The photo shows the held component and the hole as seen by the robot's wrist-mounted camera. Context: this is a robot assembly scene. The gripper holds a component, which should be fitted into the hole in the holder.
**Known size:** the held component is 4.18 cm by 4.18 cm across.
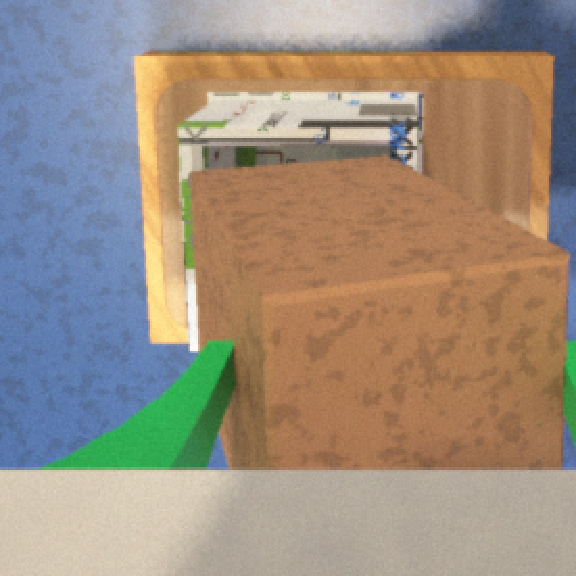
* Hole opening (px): (300, 242)
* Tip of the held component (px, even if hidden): (294, 257)
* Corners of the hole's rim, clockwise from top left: (200, 148), (396, 148), (396, 331), (208, 331)
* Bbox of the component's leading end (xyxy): [195, 159, 382, 361]
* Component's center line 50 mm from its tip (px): (372, 357)
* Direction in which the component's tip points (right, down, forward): [-0.36, -0.14, 0.92]
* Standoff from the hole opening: 9.5 mm
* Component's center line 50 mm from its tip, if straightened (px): (252, 375)
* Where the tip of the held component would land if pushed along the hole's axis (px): (299, 242)
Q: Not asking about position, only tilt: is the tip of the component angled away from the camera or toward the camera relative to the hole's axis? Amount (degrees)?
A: Away, 8.9 deg
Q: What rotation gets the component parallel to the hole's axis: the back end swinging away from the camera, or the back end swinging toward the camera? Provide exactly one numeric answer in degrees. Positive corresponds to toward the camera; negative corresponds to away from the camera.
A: -8.9
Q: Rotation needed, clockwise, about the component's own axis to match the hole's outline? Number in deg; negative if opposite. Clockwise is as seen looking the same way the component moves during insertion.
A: 0.0
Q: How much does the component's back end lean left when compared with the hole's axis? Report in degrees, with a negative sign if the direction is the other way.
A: -19.2
